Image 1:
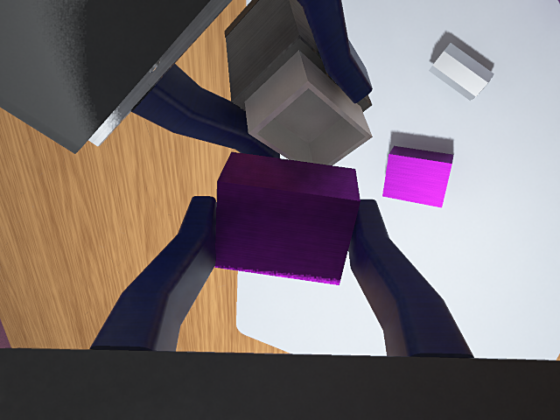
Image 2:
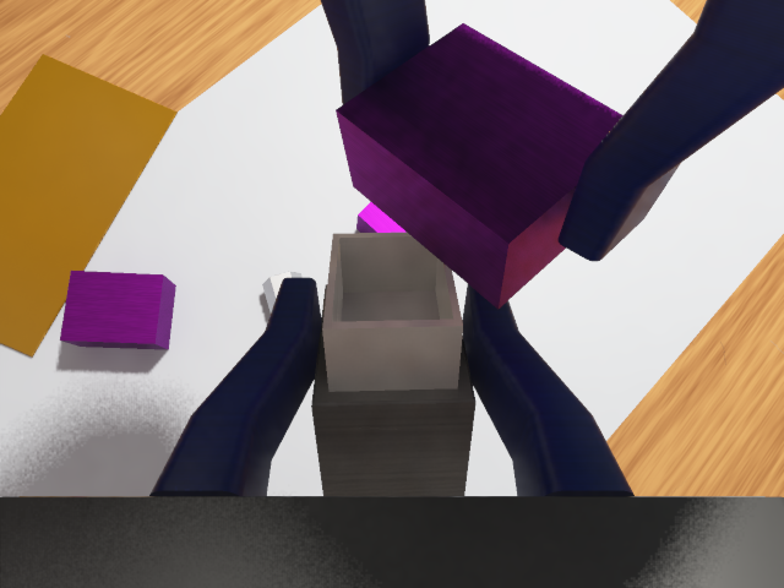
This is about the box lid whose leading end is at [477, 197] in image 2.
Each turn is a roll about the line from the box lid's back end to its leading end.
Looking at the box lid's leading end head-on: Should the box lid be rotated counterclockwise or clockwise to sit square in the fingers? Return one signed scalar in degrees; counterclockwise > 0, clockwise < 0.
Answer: -5.4
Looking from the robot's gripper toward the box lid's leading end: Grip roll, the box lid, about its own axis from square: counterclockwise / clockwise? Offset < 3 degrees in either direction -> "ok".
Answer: Clockwise
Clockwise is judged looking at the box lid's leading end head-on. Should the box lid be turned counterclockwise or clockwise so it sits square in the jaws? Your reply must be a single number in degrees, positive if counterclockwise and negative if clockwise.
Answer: -5.4
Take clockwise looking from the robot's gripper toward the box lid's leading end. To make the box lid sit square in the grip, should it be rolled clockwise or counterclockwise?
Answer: Counterclockwise
